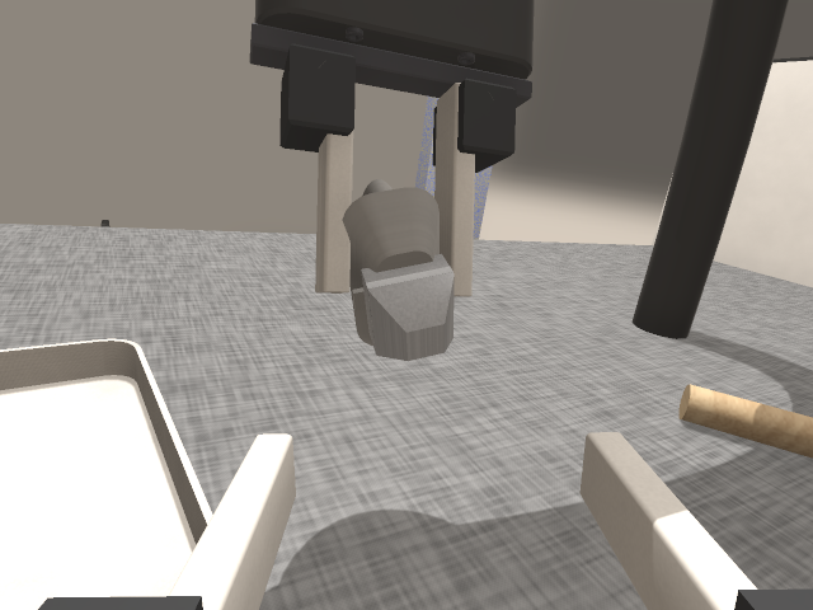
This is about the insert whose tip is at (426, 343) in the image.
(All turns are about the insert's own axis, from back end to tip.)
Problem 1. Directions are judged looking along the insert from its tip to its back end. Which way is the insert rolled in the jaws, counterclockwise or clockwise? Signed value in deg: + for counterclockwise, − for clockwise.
15.9
